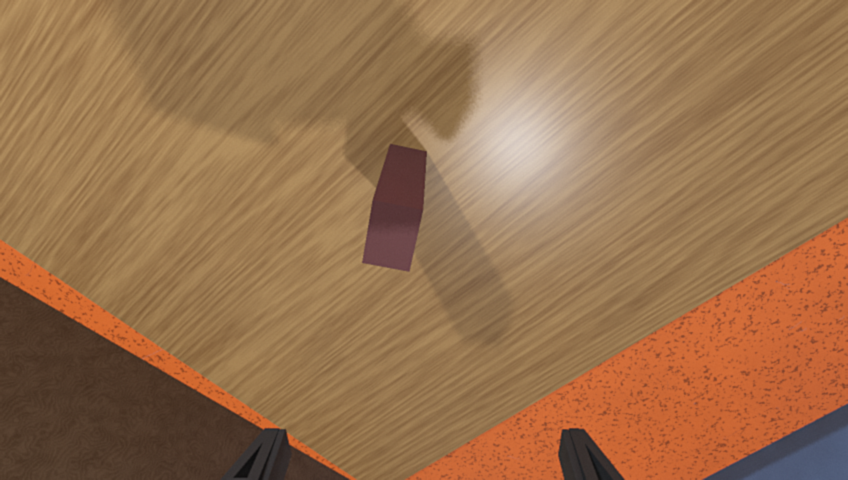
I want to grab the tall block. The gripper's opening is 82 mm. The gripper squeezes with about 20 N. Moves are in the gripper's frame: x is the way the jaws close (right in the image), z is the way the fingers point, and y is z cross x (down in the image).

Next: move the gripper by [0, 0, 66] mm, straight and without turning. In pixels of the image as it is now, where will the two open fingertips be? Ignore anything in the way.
[331, 312] and [523, 310]

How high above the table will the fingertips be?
105 mm

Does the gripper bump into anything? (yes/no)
no

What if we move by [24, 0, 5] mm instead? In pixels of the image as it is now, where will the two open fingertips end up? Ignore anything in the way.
[369, 427] and [633, 428]

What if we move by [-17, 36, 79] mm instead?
[312, 355] and [479, 355]

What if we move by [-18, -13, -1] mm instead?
[221, 413] and [503, 413]

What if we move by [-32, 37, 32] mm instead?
[248, 437] and [450, 437]

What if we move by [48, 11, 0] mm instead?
[447, 465] and [714, 466]

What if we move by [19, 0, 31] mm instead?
[363, 370] and [591, 369]

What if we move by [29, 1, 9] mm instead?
[386, 419] and [645, 419]

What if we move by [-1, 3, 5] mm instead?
[293, 434] and [552, 434]
